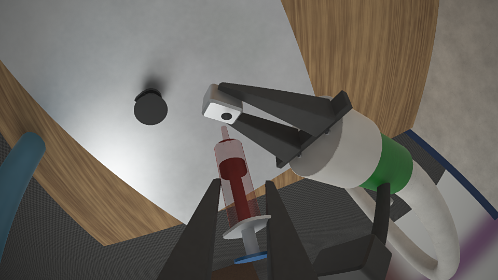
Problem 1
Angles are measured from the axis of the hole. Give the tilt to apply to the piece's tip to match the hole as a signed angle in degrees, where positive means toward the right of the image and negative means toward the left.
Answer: +11°
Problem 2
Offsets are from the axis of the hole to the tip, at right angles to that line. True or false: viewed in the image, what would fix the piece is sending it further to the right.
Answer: True
